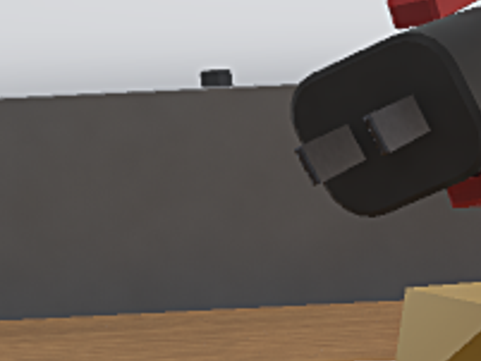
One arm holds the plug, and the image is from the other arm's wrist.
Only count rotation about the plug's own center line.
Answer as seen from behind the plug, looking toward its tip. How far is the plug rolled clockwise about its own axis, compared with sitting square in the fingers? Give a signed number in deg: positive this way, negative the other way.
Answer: 12
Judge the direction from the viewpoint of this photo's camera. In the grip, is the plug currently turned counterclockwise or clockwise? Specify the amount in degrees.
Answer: counterclockwise, 12°
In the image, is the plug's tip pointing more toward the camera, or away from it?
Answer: toward
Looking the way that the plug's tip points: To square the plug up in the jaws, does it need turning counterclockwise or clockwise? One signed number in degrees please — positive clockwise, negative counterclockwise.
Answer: -12
